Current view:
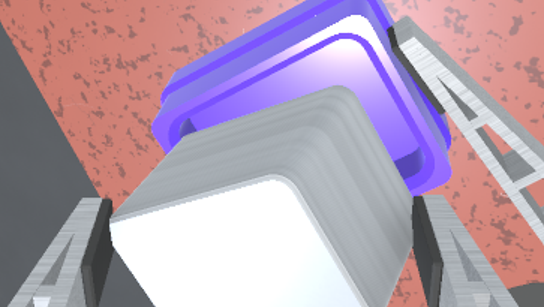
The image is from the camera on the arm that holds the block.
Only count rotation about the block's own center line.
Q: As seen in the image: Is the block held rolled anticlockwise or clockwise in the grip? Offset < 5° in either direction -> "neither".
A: anticlockwise
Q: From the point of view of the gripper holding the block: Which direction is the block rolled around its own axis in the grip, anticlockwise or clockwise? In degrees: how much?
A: 31° anticlockwise
